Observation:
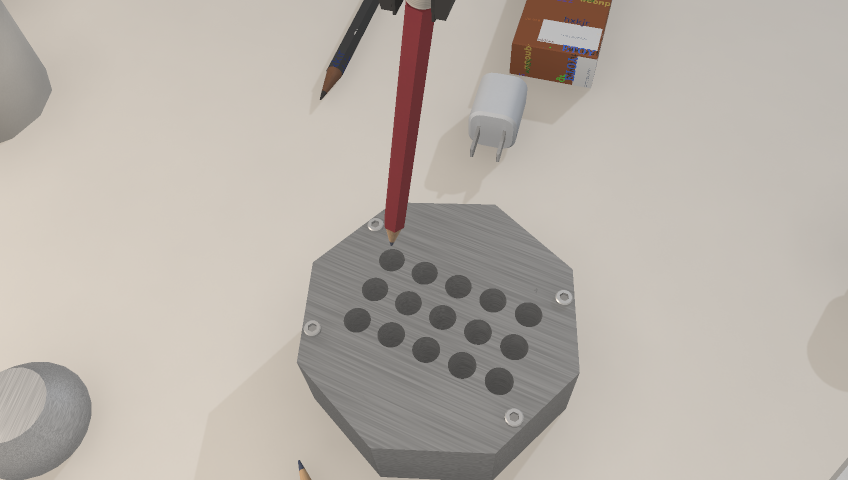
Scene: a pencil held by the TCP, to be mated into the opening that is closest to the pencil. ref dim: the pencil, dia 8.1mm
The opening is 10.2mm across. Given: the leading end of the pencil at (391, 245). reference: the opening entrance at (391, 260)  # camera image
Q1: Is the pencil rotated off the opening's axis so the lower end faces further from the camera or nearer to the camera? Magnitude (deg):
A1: Further, 3 deg
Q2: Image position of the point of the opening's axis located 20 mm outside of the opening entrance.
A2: (387, 232)
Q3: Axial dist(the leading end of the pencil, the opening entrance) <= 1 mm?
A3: No
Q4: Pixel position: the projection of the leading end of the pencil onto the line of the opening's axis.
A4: (390, 248)
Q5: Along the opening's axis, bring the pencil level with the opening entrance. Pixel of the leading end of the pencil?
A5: (393, 257)
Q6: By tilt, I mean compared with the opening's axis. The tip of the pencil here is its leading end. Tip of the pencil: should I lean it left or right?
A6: Right.
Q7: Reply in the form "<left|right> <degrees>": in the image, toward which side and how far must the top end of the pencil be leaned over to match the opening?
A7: left 8
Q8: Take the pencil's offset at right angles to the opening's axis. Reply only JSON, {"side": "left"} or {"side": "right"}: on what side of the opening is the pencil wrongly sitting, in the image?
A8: {"side": "right"}
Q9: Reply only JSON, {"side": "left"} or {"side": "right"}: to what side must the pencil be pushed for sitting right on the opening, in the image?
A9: {"side": "left"}
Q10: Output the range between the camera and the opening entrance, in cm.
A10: 27.7 cm
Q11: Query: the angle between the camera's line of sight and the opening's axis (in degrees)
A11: 31 deg
